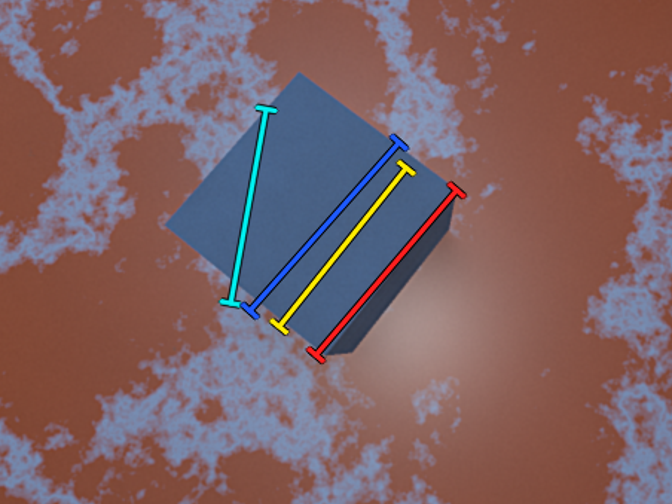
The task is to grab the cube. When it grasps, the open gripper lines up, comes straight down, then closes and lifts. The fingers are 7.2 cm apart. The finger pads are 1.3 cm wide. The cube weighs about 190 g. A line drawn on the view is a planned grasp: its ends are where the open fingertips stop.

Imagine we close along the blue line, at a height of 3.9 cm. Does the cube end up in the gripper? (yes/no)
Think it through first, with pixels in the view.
Open fingertips: [249, 310] and [399, 142]
Way in: clear.
The fingers overlap it by 2.1 cm from their tips.
Width at the pads: 5.9 cm
Once gripped, the pads press on it head-on.
Weight: about 190 g
Center of mass: [328, 227], 0.1 cm horizontally from the middle of where it's gripped
The pads can hold that.
Answer: yes
